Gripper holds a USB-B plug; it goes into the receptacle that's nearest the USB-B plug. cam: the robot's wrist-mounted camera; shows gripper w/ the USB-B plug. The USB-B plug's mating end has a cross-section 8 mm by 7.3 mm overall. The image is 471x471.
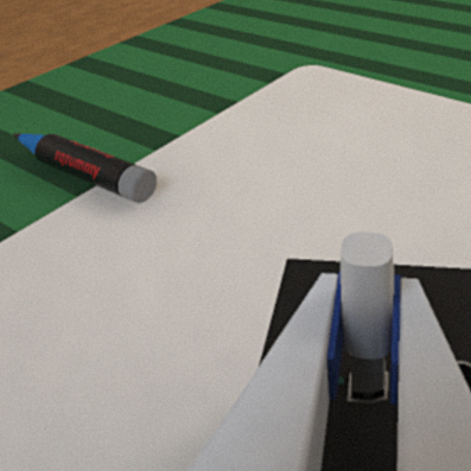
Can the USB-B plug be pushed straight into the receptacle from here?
Yes. It's lined up and straight, so slide it straight in.
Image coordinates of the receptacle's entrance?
(368, 383)
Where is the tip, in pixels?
(368, 377)
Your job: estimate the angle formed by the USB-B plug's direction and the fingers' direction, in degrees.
90 degrees
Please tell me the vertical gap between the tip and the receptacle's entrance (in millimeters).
2.1 mm
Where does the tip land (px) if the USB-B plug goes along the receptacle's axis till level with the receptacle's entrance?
(368, 383)
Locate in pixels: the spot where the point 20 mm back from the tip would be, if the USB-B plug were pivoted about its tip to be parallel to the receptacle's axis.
(367, 313)
